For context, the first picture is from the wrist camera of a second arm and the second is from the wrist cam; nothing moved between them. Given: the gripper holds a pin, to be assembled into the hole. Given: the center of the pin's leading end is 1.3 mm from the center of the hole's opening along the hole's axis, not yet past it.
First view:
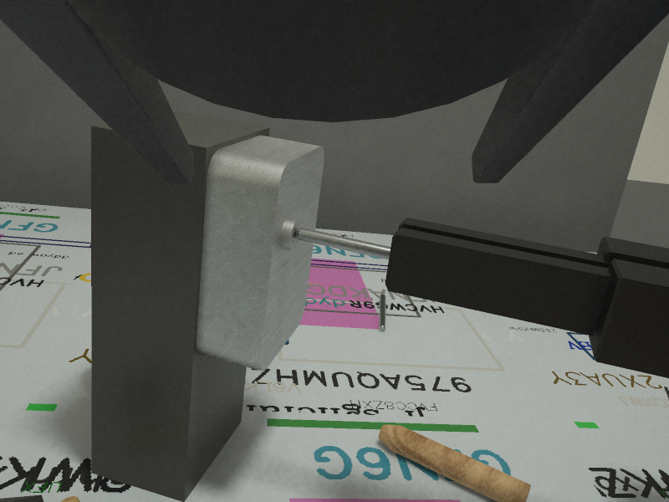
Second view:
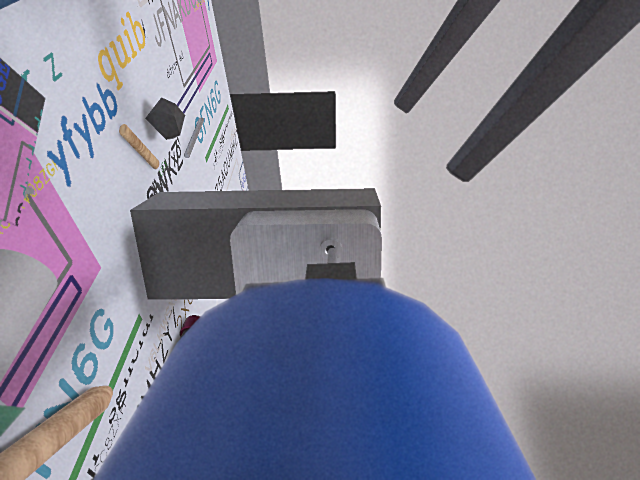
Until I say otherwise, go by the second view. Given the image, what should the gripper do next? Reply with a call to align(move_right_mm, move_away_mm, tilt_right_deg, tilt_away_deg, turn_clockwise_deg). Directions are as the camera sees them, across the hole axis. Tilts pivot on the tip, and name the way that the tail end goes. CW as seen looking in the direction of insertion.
align(-1.1, -0.2, 1, -1, 0)
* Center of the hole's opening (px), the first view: (295, 235)
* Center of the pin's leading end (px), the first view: (298, 233)
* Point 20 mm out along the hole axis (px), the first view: (342, 245)
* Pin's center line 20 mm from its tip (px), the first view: (346, 243)
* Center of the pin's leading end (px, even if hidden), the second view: (332, 251)
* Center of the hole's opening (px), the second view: (330, 250)
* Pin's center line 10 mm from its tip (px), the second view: (332, 258)
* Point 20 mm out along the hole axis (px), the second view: (330, 263)
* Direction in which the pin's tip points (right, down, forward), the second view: [0.05, -0.37, 0.93]
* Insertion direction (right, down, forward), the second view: [0.04, -0.35, 0.93]
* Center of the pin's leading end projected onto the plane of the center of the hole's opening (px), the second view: (332, 250)
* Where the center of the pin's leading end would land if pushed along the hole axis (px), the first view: (295, 232)
